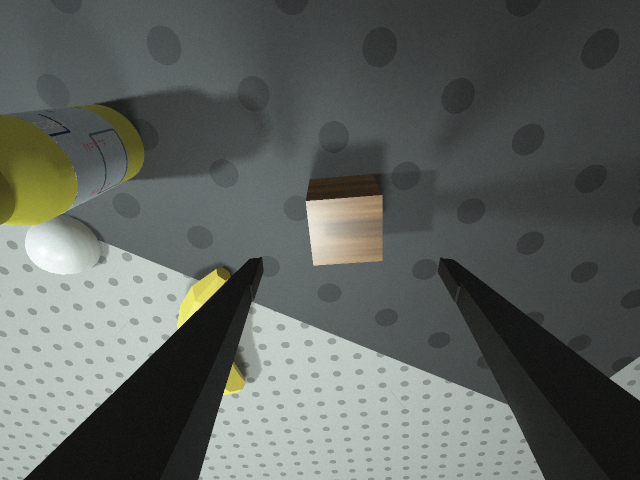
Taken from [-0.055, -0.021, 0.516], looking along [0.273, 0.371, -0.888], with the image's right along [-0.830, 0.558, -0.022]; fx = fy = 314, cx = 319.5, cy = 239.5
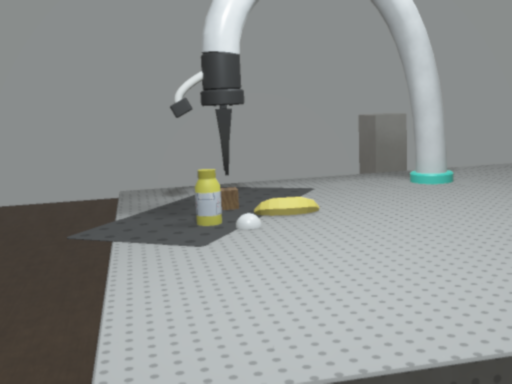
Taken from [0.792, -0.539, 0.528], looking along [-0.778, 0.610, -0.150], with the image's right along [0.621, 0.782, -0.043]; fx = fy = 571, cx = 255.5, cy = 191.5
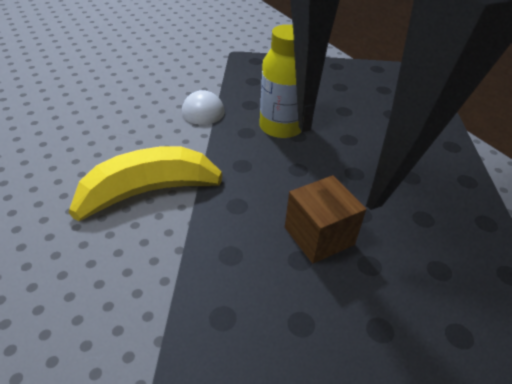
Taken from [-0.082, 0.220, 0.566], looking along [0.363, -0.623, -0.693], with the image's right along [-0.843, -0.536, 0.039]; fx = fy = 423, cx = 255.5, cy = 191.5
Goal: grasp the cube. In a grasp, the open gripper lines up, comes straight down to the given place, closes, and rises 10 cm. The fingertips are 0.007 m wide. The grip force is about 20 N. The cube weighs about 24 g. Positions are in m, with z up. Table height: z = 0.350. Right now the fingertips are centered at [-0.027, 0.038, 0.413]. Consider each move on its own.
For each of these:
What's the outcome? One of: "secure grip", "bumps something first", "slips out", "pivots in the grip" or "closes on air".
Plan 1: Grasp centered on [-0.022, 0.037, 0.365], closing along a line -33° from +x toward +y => secure grip
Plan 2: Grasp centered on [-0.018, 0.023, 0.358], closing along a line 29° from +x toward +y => slips out
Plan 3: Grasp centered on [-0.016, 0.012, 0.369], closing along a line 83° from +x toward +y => bumps something first
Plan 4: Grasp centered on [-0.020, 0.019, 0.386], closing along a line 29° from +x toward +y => closes on air
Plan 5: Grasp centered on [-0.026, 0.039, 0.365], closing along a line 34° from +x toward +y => secure grip
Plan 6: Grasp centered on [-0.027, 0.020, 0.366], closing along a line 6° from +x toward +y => slips out
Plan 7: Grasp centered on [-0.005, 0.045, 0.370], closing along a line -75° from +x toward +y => slips out
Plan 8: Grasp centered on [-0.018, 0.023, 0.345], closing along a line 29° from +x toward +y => bumps something first
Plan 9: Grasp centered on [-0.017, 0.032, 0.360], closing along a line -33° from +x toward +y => secure grip
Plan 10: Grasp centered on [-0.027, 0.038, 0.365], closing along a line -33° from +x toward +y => secure grip
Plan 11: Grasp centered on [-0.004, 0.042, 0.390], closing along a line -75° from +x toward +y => closes on air
